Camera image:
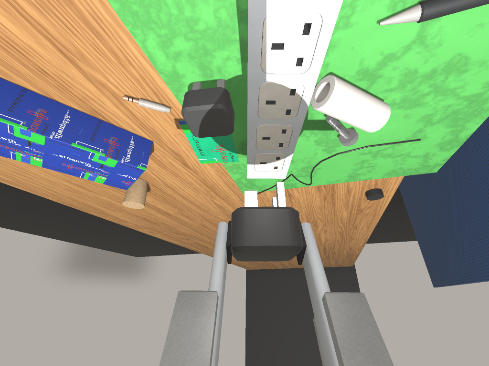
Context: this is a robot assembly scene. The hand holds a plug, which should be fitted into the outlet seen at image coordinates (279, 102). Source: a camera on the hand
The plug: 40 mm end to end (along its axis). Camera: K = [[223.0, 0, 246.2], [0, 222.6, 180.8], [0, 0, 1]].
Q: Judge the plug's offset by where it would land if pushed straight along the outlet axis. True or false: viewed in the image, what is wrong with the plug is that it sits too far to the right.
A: False
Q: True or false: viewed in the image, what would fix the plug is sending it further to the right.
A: True
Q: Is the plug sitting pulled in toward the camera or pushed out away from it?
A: Pulled in toward the camera, 11 mm.
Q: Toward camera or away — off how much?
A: 11 mm toward the camera.
